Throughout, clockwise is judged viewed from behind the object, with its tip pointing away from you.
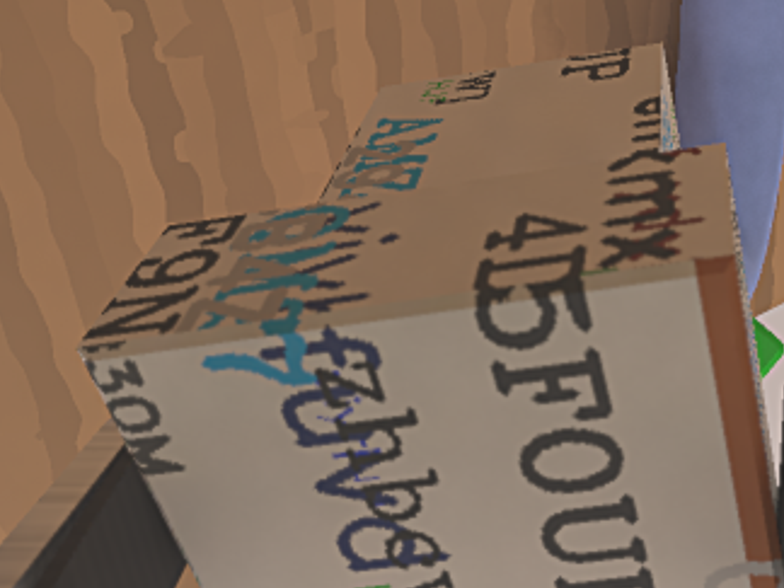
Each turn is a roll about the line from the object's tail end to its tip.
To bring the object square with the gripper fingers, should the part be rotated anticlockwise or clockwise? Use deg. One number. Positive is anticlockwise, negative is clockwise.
-9
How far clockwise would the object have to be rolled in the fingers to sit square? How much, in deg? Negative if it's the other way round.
9
